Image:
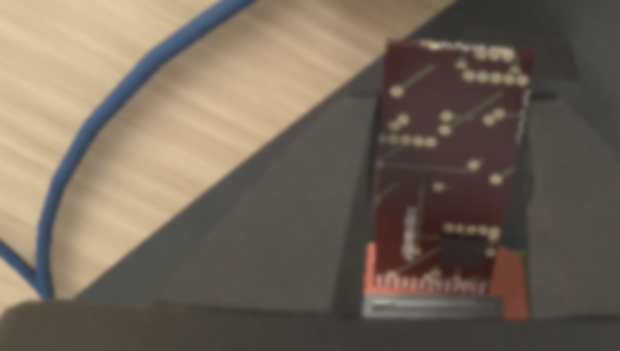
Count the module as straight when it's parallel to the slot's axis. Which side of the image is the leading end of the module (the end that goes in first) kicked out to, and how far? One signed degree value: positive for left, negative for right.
5°

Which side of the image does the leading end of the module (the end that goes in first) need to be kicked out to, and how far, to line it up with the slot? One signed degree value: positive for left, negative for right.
-5°
